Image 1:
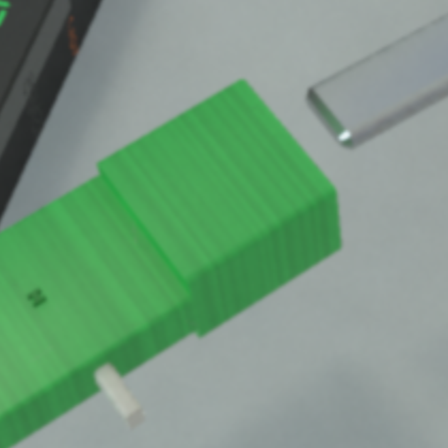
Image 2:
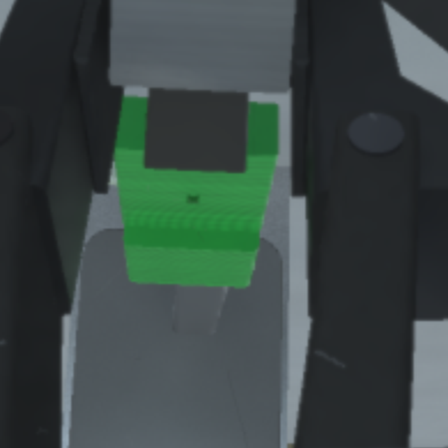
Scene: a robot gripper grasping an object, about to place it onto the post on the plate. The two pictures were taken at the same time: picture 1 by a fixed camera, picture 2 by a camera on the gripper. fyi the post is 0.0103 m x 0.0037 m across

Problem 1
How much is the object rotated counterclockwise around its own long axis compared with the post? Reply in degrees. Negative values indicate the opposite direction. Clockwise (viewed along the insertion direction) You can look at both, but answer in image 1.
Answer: 0

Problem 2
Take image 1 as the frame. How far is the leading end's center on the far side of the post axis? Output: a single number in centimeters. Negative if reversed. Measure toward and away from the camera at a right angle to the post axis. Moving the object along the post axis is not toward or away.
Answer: -0.26

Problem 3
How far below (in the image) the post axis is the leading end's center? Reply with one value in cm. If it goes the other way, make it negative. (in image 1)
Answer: 0.25
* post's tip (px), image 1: (323,122)
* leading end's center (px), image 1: (293,162)
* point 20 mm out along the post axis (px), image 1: (182,199)
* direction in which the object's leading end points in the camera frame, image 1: [0.81, -0.48, 0.34]
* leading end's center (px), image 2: (190,246)
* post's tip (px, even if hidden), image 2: (209,252)
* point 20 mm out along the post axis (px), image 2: (216,219)
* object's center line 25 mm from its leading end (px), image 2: (193,195)
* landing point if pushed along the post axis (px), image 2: (189,256)
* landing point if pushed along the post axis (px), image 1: (339,137)

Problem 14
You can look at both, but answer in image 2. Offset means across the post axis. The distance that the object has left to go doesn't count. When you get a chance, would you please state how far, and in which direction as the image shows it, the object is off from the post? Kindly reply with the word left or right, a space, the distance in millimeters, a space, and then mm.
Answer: left 3.3 mm
